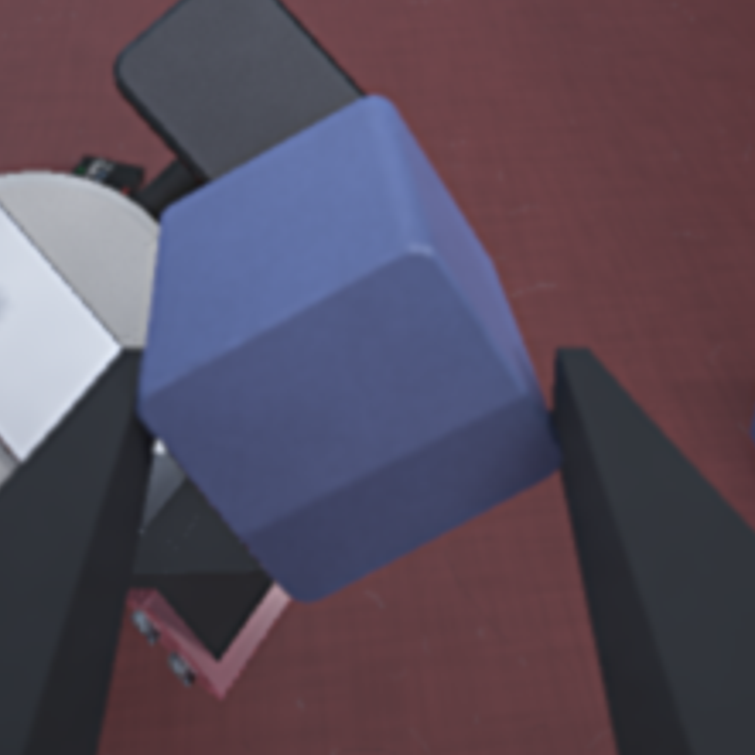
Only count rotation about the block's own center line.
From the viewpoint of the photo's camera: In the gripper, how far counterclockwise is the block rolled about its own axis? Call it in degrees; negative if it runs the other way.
29
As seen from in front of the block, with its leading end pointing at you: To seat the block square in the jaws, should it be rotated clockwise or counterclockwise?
counterclockwise
